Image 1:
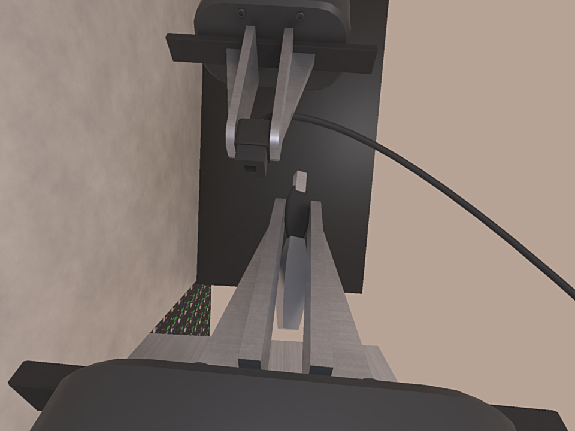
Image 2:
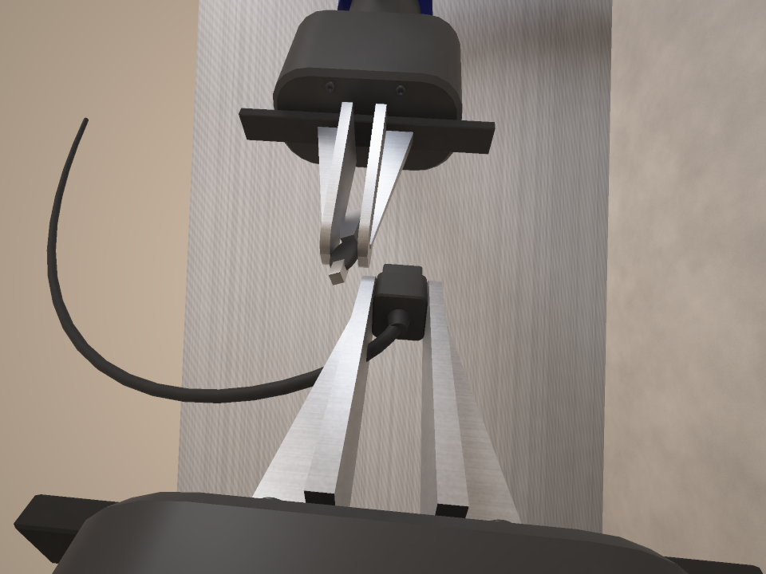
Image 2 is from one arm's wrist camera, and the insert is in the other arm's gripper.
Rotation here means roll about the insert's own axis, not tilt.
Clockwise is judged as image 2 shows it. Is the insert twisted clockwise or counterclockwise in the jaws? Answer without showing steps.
counterclockwise

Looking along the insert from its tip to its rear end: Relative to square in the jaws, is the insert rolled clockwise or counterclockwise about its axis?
counterclockwise

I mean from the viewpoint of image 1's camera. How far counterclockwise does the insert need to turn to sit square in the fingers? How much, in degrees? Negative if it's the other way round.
20

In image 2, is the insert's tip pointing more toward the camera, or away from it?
toward
